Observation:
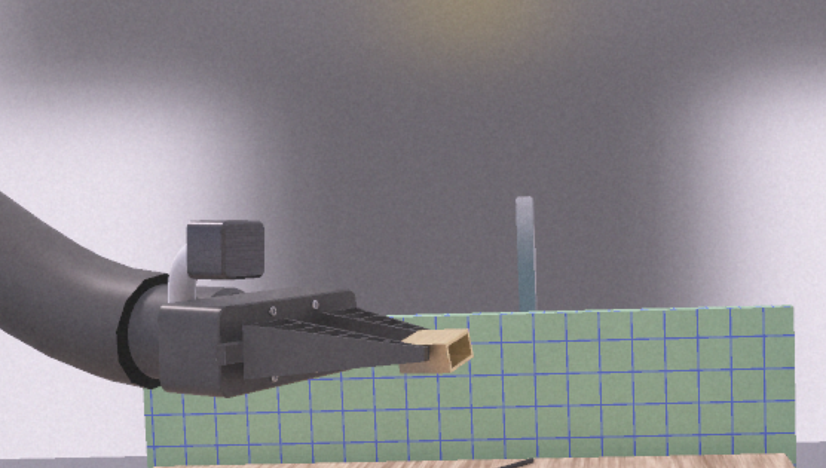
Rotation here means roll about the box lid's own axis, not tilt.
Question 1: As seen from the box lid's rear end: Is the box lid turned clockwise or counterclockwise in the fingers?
Clockwise
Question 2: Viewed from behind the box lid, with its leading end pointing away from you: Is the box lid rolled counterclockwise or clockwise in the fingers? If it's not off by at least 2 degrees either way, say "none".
Clockwise
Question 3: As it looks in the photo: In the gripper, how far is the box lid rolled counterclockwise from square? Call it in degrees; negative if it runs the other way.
12
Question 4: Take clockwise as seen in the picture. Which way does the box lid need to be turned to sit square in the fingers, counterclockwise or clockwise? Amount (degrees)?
Clockwise, 12 degrees
